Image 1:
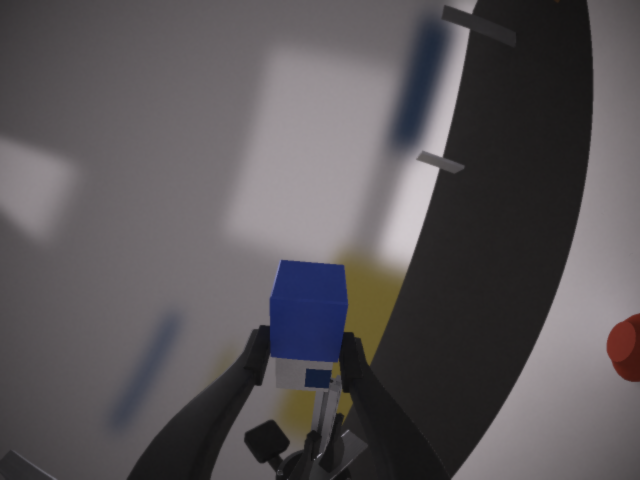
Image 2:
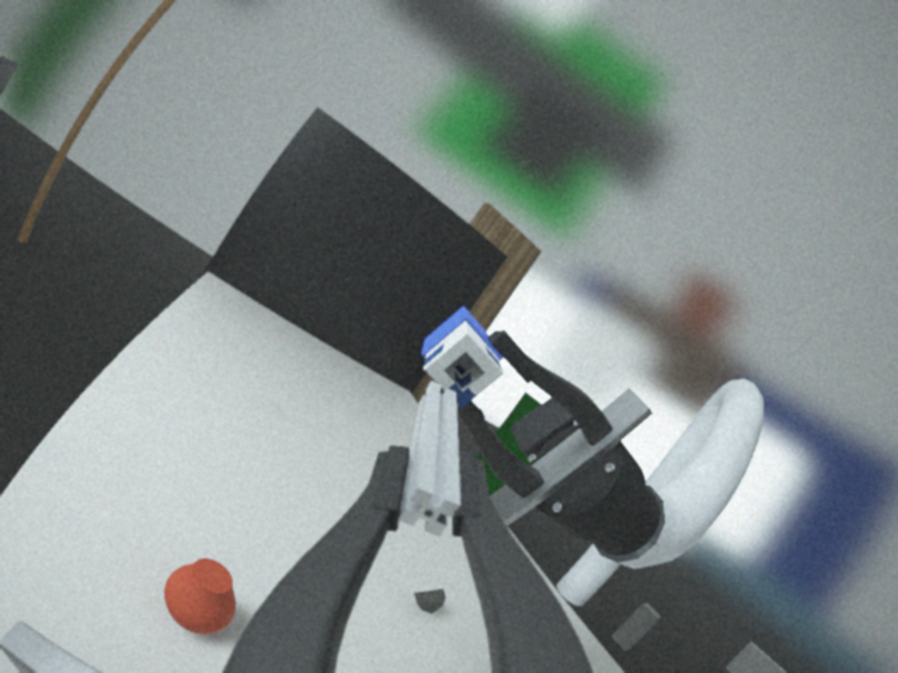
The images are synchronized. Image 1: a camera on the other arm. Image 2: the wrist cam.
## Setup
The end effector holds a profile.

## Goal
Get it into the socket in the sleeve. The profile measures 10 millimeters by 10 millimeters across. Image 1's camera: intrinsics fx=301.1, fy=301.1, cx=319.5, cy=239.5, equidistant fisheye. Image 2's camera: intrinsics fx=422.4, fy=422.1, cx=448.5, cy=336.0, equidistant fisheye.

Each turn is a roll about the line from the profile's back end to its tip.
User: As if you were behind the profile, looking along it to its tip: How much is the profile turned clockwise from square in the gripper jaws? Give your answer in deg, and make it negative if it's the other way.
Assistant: +22.4

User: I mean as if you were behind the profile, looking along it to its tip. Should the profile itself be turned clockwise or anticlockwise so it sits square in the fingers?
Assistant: anticlockwise

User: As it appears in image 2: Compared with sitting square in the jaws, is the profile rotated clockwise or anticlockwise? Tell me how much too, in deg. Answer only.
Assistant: 22.4° clockwise
